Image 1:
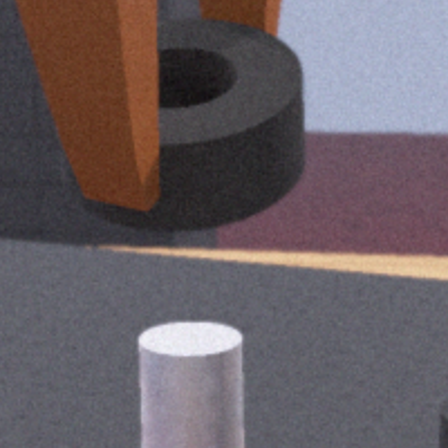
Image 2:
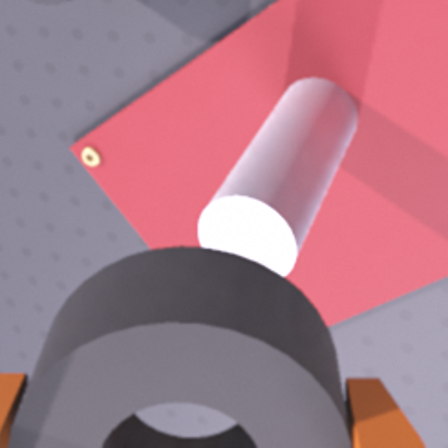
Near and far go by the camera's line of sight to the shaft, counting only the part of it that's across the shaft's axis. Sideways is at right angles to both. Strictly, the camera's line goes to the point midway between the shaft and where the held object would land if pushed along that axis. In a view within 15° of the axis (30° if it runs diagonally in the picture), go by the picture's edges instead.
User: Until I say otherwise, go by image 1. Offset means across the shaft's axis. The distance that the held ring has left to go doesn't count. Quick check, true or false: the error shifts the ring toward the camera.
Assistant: True

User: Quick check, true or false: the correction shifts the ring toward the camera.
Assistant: False

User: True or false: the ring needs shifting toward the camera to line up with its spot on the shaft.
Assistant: False

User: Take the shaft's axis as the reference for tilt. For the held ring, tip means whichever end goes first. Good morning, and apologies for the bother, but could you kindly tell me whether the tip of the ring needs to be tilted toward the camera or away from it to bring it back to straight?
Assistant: Toward

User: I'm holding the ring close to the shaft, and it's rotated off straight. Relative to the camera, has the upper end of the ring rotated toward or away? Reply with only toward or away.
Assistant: toward

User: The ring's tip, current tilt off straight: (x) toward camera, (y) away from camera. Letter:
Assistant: y

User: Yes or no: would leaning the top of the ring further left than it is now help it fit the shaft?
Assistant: no

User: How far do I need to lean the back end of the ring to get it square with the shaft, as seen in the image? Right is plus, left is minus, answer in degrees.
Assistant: 3°
